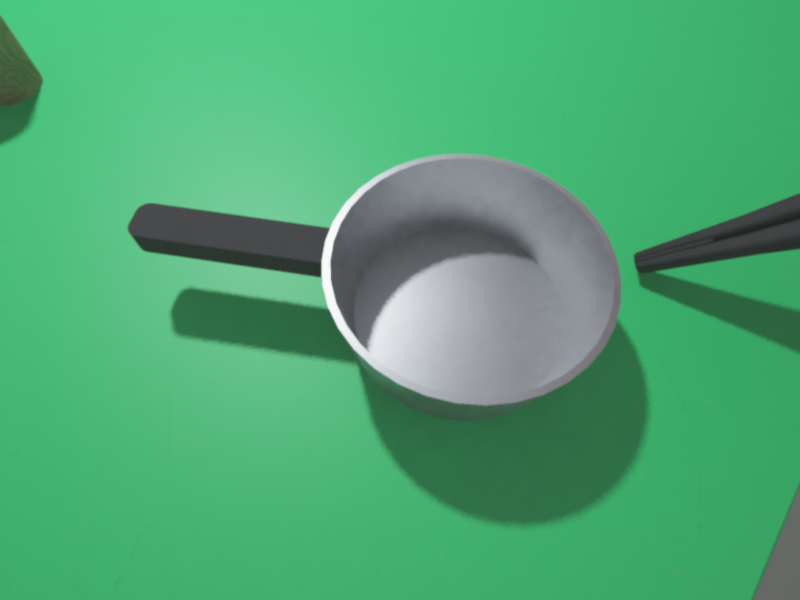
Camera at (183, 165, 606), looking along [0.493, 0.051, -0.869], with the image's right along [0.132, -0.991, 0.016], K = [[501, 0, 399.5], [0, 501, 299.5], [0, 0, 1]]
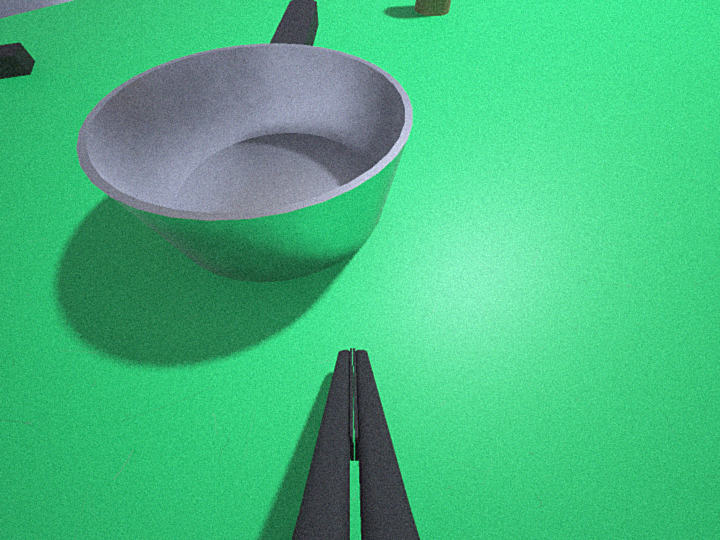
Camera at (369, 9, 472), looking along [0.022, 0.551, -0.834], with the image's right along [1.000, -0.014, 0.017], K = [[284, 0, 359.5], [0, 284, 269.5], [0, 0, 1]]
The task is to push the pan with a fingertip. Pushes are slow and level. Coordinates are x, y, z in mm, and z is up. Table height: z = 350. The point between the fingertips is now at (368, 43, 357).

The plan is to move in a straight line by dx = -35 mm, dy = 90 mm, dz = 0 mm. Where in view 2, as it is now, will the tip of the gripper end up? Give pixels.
(291, 199)

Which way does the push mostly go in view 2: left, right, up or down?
up

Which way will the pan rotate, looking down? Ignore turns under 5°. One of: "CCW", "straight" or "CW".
straight

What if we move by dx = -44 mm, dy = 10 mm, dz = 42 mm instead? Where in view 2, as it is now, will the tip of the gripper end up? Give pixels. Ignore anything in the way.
(201, 283)
